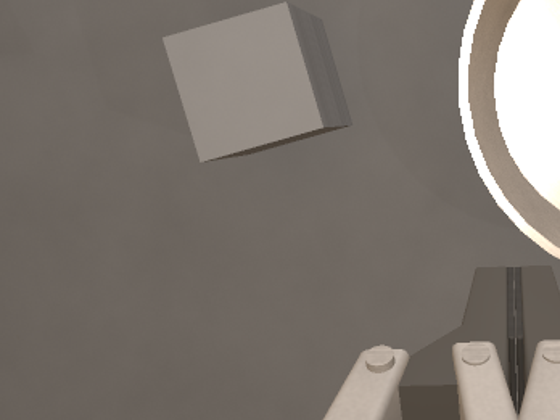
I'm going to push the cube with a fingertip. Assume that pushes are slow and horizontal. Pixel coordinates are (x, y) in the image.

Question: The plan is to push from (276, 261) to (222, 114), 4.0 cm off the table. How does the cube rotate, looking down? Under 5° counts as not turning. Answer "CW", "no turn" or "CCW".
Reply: CW
